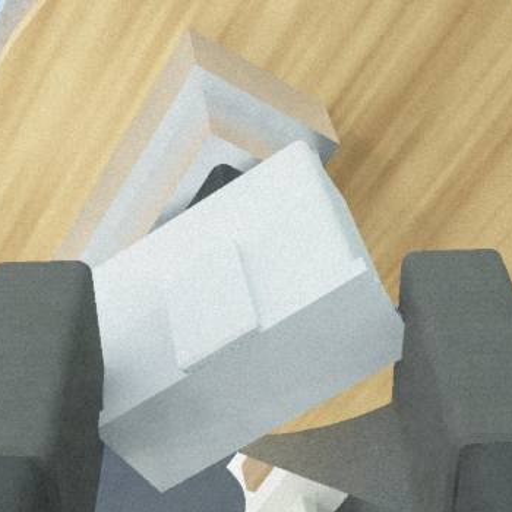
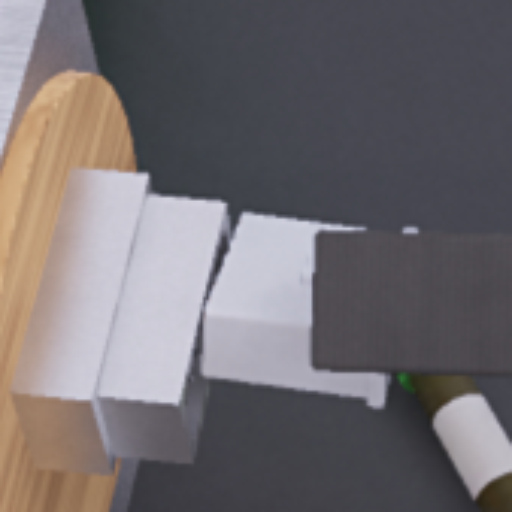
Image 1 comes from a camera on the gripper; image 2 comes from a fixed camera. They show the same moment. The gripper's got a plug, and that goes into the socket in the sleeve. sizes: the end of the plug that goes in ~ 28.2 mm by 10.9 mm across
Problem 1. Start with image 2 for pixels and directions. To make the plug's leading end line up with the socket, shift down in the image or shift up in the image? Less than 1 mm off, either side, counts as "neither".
down
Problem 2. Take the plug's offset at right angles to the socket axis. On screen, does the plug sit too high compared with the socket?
Yes
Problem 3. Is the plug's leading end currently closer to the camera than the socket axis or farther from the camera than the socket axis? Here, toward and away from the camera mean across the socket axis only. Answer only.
farther
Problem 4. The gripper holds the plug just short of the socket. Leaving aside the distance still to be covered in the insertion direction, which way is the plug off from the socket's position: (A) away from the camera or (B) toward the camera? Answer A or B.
A
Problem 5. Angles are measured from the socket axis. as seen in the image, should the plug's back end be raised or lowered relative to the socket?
it should be raised.
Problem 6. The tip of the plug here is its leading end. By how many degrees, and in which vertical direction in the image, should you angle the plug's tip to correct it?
2° down
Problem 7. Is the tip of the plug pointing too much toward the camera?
Yes
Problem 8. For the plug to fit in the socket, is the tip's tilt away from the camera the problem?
No
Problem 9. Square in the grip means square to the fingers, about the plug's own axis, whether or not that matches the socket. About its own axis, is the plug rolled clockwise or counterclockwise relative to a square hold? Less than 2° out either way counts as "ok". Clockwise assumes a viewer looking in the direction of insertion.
counterclockwise
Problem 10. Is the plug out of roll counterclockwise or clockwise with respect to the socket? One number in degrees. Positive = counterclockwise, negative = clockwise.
-26
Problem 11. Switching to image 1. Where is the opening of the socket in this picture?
(195, 280)
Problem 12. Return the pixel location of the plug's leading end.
(217, 239)
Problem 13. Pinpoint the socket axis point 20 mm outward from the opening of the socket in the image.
(212, 392)
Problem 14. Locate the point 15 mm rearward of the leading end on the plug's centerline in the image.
(239, 323)
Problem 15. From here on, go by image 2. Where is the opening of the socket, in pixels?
(209, 332)
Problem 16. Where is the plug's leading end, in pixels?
(222, 292)
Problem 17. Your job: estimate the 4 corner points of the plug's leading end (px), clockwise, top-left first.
(243, 210), (240, 275), (200, 379), (203, 310)
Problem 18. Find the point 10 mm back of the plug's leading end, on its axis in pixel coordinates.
(293, 302)
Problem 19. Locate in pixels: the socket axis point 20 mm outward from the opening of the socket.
(352, 347)
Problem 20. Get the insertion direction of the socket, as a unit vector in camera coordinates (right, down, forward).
[-0.99, -0.10, 0.03]
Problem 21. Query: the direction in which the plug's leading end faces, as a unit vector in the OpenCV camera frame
[-0.99, -0.13, -0.02]
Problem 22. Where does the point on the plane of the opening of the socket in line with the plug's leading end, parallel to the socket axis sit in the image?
(217, 292)
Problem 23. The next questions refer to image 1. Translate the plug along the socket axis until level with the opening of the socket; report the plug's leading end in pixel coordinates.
(216, 236)
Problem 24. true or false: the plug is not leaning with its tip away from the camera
true
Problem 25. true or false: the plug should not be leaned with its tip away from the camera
false
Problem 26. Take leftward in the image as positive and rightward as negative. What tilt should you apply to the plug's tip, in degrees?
-3°
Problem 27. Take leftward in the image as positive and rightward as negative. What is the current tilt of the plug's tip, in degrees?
3°
